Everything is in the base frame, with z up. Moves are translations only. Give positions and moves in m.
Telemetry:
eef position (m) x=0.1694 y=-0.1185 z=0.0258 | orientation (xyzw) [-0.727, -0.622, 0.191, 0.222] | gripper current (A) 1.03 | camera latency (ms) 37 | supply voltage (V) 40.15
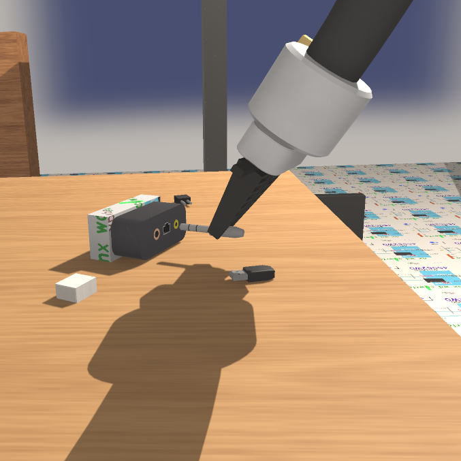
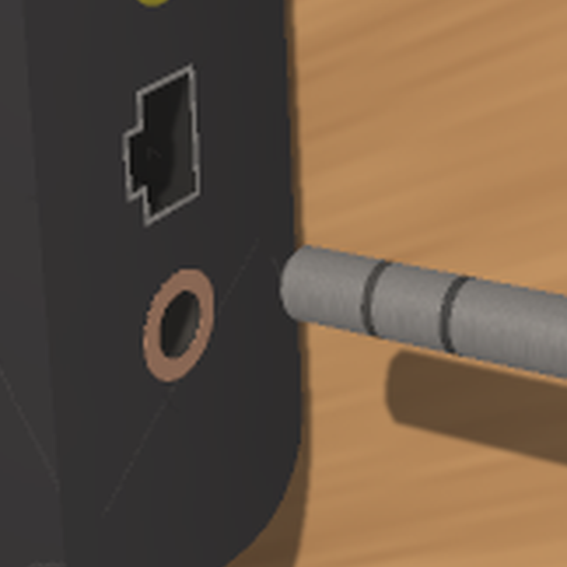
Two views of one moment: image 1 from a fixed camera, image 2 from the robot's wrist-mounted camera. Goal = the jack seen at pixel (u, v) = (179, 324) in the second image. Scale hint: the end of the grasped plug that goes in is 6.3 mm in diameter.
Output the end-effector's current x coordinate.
0.1694

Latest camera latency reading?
37 ms
